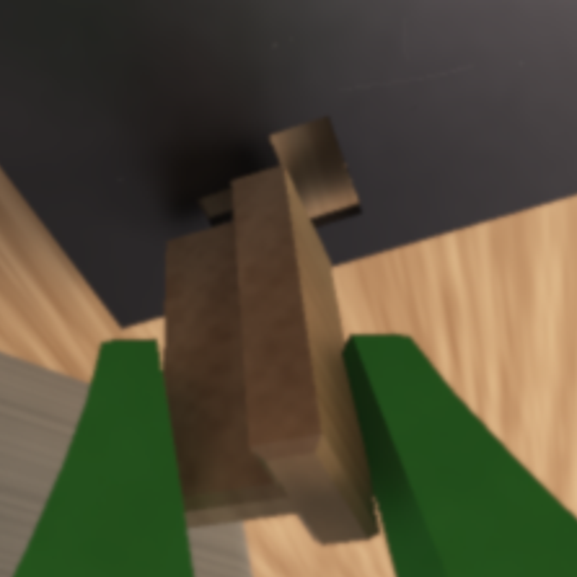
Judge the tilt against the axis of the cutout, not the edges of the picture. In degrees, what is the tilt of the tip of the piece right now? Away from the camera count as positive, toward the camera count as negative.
+5°

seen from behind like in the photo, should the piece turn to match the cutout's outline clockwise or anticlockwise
clockwise

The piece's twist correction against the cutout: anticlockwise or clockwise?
The twist correction is clockwise.

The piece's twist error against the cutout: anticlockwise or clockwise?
The twist error is anticlockwise.

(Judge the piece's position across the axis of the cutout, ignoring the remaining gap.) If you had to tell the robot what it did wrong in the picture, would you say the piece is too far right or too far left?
I'd say it's too far left.

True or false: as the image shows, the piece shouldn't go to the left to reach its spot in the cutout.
True

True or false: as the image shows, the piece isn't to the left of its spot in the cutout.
False

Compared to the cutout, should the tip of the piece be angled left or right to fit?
Left.

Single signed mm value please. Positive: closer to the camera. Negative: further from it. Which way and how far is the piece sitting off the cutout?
-2

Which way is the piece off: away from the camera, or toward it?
away
